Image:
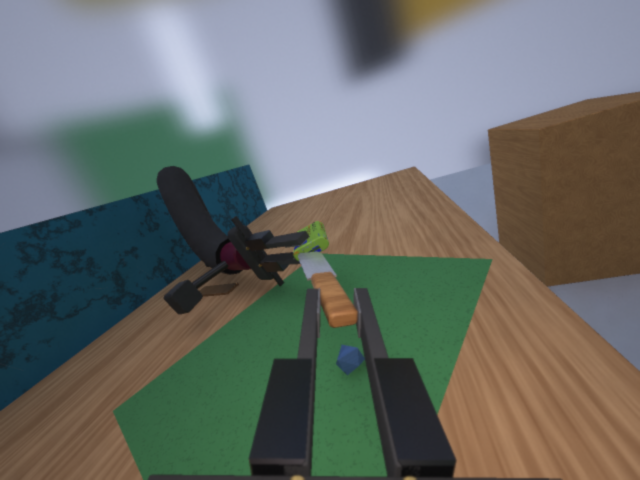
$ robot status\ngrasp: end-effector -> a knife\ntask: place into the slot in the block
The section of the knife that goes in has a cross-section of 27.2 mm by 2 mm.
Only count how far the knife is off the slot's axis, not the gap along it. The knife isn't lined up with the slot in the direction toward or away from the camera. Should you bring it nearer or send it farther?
Farther

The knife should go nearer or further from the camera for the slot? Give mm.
Further, 5 mm.

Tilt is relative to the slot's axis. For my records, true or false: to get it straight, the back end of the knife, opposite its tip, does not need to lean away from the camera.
False

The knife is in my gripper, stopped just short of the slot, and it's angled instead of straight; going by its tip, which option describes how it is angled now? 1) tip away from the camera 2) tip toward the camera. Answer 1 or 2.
1

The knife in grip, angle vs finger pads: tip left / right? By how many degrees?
13 degrees left

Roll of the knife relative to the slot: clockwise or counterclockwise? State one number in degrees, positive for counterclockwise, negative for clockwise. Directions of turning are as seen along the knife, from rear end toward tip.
-28

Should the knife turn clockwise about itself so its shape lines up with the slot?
No

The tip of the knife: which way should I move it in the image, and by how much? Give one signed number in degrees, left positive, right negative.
-8°

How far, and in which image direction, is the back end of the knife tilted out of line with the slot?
8° to the right

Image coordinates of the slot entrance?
(309, 252)

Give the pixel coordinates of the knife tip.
(308, 252)

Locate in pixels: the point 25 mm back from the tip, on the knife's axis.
(312, 260)

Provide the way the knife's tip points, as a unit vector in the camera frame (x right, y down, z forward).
[-0.21, -0.27, 0.94]

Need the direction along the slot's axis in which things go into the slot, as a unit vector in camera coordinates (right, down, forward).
[-0.08, -0.36, 0.93]

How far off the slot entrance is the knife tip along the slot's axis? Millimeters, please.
Unclear from this far: about 0 to 16 mm. A closer look would settle it.

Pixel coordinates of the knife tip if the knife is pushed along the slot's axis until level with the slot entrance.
(308, 248)
